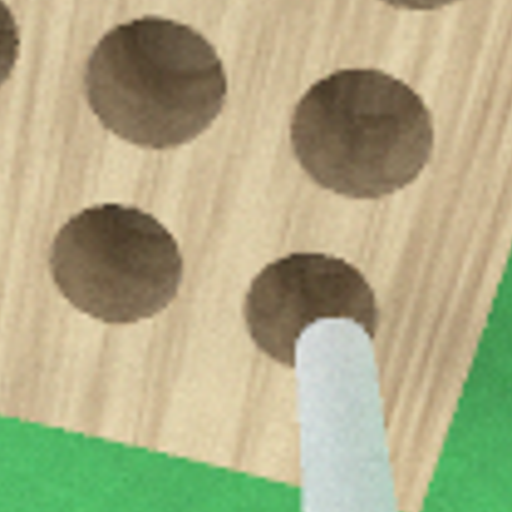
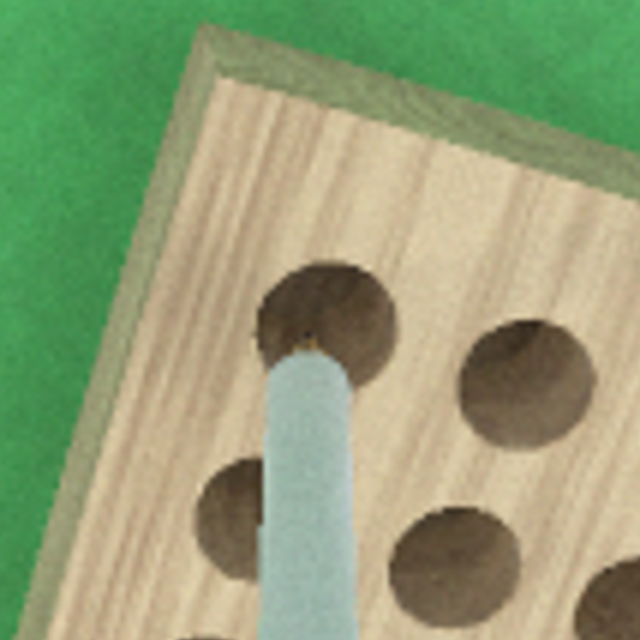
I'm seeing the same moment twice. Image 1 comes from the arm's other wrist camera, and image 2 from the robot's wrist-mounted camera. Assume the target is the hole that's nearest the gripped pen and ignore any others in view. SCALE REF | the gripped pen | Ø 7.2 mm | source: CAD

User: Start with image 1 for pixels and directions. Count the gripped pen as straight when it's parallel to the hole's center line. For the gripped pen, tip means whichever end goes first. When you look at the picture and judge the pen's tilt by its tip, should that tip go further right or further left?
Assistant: The tip should go further right.
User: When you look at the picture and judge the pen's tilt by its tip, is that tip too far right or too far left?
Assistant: The tip is too far left.
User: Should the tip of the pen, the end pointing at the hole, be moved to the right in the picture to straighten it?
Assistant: Yes
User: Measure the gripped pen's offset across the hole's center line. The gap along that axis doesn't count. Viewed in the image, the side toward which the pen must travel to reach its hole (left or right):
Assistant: Left
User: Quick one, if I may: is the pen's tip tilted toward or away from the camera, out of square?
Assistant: Away
